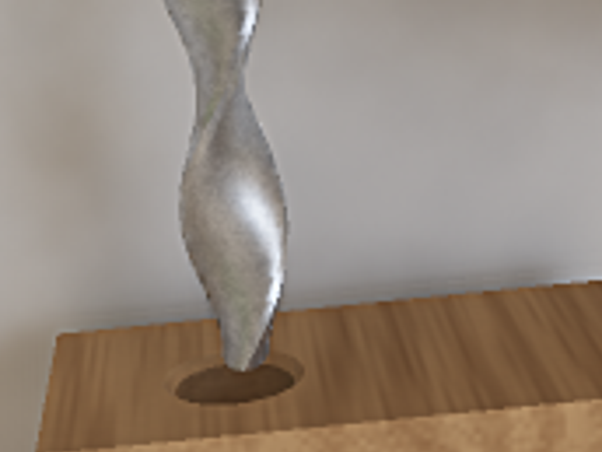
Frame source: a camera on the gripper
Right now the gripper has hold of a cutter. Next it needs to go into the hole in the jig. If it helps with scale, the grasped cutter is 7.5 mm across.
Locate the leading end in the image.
[246, 350]
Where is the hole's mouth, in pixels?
[233, 375]
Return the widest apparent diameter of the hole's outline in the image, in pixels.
119 px
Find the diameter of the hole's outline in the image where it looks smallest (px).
45 px
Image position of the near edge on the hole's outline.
[235, 399]
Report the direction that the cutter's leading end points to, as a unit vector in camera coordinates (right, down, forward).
[0.10, 0.96, 0.28]
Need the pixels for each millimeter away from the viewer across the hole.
5.3
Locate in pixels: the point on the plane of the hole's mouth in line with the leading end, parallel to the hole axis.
[249, 378]
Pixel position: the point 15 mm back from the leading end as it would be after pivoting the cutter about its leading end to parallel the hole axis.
[225, 144]
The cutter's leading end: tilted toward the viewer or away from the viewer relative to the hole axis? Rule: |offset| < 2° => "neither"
neither
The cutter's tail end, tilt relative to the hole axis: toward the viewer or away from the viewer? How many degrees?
0°
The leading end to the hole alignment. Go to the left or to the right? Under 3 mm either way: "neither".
neither
